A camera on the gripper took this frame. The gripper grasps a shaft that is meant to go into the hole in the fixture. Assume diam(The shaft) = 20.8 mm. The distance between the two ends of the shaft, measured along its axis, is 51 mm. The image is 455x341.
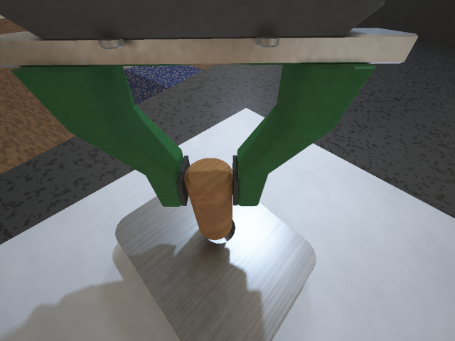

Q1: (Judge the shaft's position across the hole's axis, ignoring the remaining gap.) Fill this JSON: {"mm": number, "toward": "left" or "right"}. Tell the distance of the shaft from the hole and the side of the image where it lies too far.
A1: {"mm": 3, "toward": "left"}
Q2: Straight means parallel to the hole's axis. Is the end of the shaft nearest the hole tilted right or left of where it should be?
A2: right
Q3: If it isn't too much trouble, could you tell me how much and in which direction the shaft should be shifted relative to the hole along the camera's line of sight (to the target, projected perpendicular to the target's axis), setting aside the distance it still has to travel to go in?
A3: 3 mm away from the camera
